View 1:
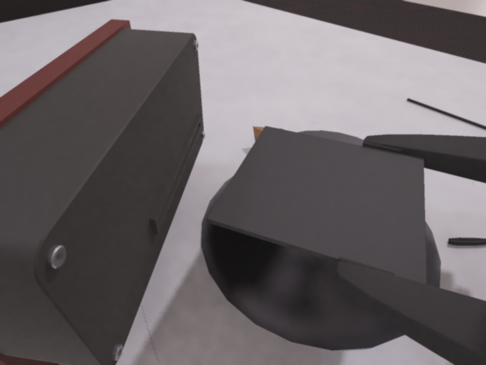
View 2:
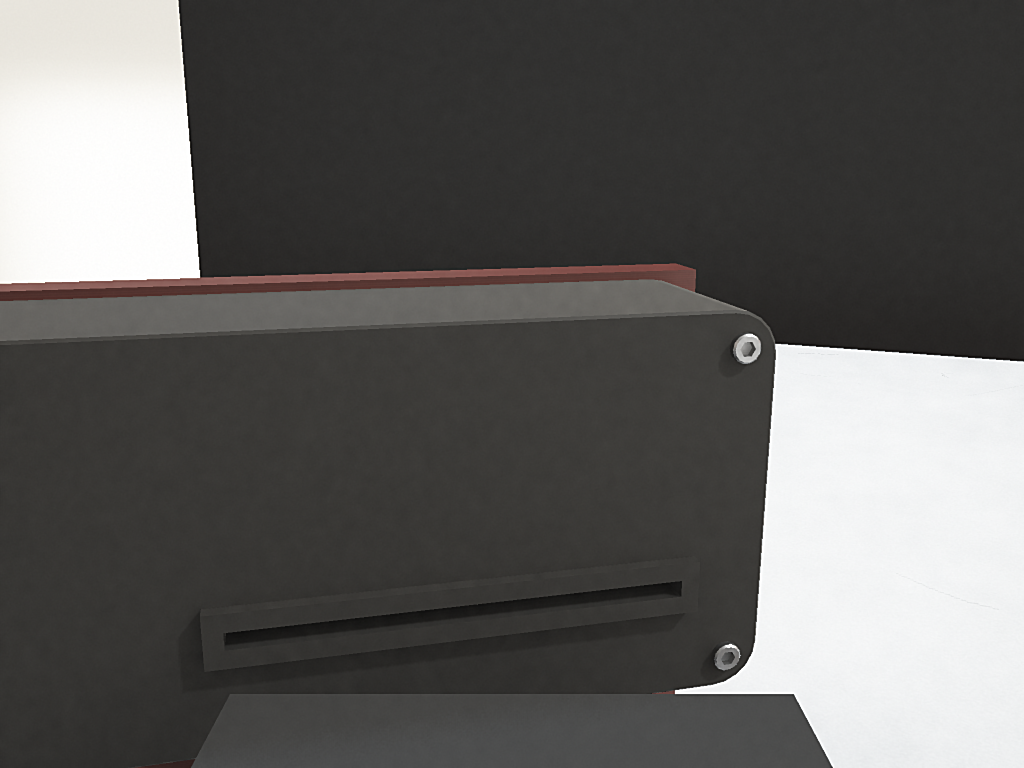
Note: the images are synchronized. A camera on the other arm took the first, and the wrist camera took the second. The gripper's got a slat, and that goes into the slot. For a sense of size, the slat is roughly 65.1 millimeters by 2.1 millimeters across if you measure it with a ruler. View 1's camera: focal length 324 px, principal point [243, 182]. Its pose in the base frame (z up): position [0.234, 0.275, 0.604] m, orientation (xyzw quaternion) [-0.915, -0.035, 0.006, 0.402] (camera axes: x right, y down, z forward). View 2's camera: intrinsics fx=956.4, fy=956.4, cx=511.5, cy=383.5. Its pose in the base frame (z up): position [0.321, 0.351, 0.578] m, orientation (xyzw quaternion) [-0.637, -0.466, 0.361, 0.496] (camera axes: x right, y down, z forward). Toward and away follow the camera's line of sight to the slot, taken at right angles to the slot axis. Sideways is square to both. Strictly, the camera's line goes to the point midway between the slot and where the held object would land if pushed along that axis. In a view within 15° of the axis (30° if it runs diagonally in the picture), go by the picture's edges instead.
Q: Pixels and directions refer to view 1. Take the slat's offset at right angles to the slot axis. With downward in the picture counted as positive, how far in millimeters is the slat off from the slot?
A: -1.5 mm
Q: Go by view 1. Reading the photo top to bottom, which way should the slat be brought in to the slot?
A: Toward the bottom
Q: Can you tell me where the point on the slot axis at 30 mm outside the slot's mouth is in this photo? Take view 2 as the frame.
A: [519, 739]
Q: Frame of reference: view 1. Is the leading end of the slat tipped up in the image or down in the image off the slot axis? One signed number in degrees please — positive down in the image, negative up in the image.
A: -8
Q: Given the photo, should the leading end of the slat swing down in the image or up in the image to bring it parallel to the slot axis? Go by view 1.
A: Down
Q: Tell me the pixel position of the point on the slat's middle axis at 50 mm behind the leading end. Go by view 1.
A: [361, 196]
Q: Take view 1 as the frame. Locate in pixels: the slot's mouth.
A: [183, 164]
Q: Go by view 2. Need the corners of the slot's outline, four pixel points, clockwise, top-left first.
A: [225, 633], [680, 581], [679, 596], [226, 650]
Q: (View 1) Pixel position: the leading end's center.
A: [240, 166]
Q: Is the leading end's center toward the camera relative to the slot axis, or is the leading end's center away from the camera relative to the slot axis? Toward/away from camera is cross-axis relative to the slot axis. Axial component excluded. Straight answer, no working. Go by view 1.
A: Toward
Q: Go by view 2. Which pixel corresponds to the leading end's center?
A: [511, 701]
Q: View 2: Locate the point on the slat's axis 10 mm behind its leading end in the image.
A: [511, 753]
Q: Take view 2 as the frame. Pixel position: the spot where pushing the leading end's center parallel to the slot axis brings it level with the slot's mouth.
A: [468, 602]
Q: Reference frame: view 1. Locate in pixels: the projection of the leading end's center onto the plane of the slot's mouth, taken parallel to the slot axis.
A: [183, 160]
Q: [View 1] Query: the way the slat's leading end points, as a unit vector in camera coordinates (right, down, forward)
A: [-0.93, -0.25, 0.28]
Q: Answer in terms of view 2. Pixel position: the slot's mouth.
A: [465, 613]
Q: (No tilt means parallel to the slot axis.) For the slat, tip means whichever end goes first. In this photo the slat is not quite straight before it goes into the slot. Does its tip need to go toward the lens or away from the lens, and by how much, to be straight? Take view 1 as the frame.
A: Toward the lens, 12°
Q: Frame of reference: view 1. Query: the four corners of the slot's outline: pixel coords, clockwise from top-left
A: [200, 121], [200, 126], [159, 222], [158, 218]
